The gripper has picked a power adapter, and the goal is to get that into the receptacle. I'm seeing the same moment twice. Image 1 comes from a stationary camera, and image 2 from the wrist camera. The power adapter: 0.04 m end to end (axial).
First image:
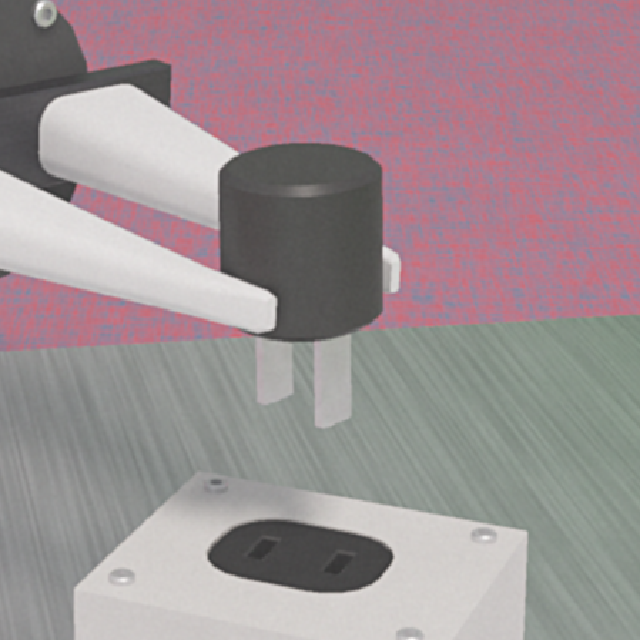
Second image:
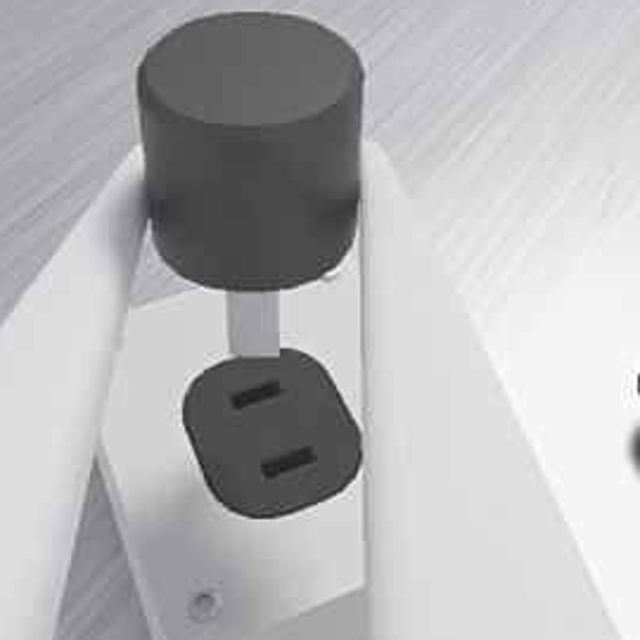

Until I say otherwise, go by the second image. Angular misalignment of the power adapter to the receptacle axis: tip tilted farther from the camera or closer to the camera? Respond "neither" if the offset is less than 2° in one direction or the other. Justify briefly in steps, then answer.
If it were straight, the power adapter would be seen about 42° from end-on
It's seen about 42° from end-on
Its top leans 42 - 42 = 0°
=> neither
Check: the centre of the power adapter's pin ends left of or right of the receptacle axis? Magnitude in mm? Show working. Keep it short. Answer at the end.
Tip at [257, 315], receptacle at [271, 426]
Gap along the axis ≈ 23.7 mm
Pushed straight in, it lands at [265, 428]
Its miss has a component of 6.2 px left
Scale that way ≈ 7.01 px/mm
Offset = 6.2 / 7.01 = 0.9 mm
=> left, 0.9 mm
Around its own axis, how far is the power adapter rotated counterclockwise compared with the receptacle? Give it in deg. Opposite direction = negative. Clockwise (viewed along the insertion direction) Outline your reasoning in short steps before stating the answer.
Across its tip, its midline runs from [233, 314] to [282, 315]
Matched to the receptacle, that would run from [235, 322] to [280, 307]
So it's rolled about 24° clockwise
=> -24
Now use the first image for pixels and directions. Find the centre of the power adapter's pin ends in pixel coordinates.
[303, 411]
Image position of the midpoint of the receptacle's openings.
[299, 554]
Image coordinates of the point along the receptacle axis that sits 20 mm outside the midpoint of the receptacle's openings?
[301, 436]
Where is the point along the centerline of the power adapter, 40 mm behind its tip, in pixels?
[299, 163]
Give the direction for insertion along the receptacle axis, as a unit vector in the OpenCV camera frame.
[0.01, 0.96, 0.27]
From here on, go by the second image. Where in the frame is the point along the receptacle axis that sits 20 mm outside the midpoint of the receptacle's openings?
[265, 332]
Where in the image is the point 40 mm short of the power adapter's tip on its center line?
[251, 64]
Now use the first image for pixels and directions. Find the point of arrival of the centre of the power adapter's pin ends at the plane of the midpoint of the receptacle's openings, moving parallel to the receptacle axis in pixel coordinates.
[302, 552]
